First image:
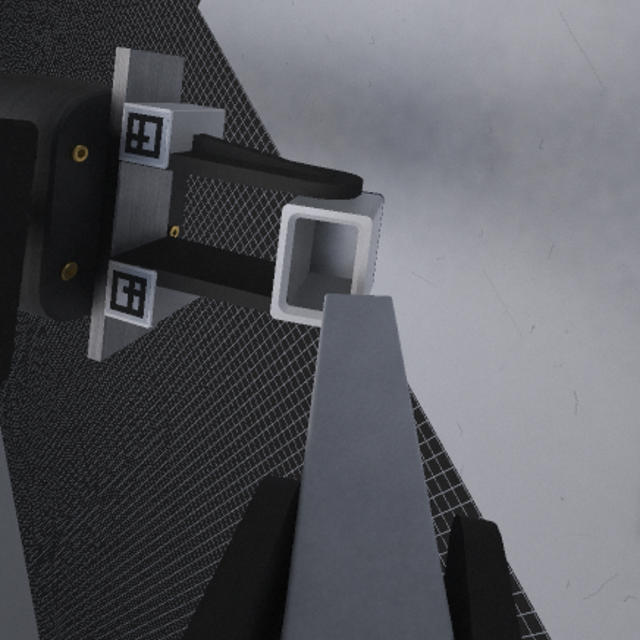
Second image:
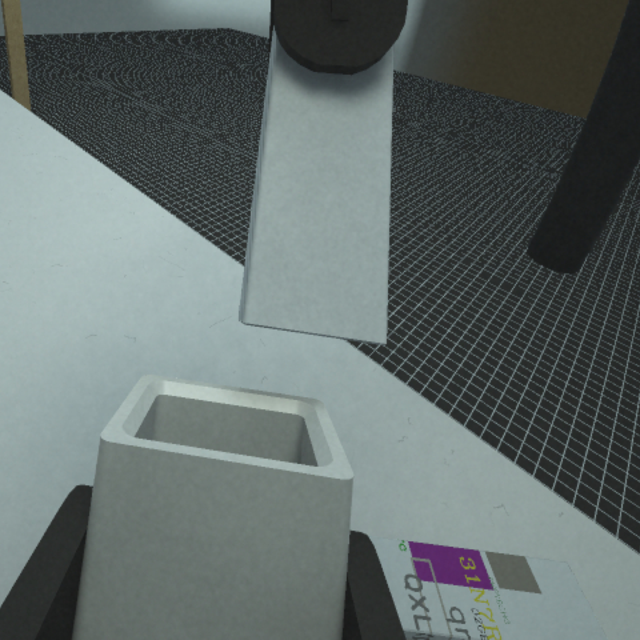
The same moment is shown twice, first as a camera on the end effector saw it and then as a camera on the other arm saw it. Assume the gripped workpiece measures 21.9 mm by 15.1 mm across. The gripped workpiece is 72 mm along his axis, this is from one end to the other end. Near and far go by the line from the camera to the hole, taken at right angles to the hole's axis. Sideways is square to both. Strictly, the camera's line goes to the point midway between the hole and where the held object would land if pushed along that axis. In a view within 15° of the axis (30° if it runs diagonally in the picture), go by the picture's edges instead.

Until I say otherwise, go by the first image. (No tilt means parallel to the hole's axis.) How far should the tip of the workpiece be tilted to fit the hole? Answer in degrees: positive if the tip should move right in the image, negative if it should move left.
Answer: +10°
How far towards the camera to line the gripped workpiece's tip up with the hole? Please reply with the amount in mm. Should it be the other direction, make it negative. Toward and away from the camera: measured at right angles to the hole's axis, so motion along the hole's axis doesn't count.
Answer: 7.1
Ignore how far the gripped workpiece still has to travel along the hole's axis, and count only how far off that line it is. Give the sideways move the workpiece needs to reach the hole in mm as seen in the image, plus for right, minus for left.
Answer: -14.7 mm
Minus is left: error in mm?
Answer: 14.7 mm
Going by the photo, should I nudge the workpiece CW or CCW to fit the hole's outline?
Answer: Nudge it 3° CW.
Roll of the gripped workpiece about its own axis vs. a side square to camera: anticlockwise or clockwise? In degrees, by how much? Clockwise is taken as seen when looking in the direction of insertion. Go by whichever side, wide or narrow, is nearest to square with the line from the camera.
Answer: clockwise, 5°
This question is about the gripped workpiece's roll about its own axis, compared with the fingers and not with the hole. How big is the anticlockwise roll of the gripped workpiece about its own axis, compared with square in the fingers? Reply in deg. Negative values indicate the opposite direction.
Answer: 3
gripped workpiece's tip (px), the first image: (355, 341)
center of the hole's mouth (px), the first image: (320, 268)
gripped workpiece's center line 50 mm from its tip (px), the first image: (358, 568)
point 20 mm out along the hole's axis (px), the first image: (297, 303)
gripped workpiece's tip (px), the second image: (305, 331)
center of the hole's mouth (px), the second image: (228, 416)
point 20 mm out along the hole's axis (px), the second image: (244, 269)
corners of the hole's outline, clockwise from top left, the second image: (159, 383), (304, 405), (321, 460), (132, 430)
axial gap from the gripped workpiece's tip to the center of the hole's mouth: 10.0 mm
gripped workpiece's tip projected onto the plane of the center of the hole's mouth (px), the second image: (299, 395)
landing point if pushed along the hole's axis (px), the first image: (362, 320)
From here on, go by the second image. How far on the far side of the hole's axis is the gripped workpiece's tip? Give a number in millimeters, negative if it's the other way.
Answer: 12.8
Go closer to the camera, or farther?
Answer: Closer.
